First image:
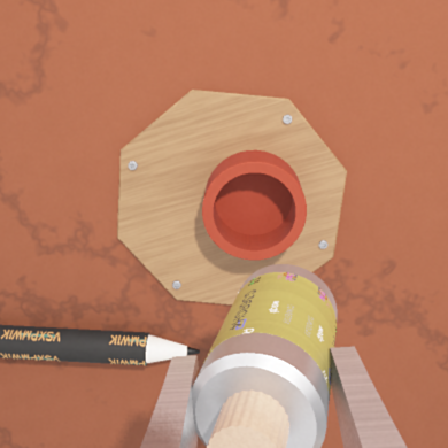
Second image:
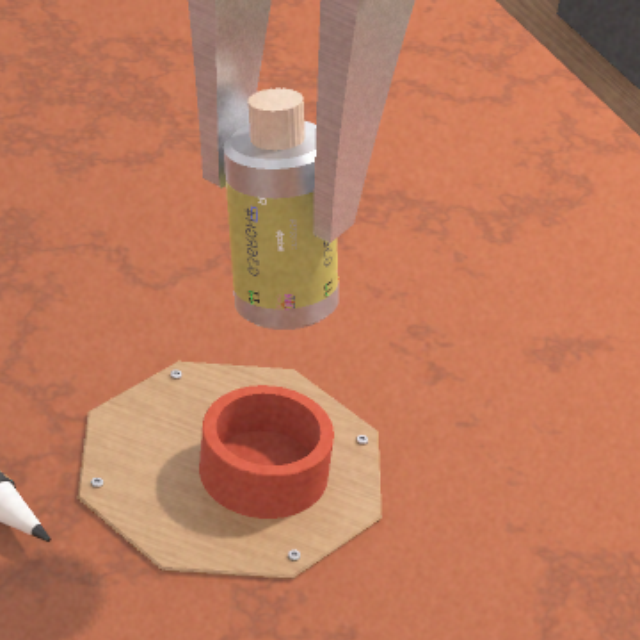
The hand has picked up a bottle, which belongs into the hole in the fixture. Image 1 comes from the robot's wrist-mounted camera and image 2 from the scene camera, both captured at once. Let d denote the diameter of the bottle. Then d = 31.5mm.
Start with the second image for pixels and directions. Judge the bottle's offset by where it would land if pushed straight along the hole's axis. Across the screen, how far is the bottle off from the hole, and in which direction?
1.7 mm to the right
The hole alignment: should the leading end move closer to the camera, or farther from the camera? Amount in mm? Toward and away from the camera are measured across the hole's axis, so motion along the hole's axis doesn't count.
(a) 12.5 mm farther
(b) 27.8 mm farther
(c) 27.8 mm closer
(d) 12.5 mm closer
a
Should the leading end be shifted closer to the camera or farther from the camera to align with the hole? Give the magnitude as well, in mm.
farther, 12.5 mm
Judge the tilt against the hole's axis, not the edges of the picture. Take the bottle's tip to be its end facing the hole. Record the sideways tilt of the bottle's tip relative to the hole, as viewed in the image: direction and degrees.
Right, 8.2°
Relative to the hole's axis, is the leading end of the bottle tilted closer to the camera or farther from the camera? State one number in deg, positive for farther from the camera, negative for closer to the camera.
-9.1
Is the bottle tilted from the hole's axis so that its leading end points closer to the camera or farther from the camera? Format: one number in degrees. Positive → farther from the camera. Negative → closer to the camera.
-9.1
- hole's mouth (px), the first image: (254, 212)
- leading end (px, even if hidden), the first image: (286, 308)
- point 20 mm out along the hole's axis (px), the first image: (255, 230)
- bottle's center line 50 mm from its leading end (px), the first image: (258, 406)
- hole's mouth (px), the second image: (268, 428)
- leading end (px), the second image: (287, 306)
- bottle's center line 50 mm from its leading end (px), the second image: (278, 155)
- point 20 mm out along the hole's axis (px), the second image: (273, 383)
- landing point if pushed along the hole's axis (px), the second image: (270, 455)
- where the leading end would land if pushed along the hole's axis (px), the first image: (274, 233)
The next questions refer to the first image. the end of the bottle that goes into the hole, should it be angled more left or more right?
left
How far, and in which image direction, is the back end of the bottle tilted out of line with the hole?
11.6° to the left
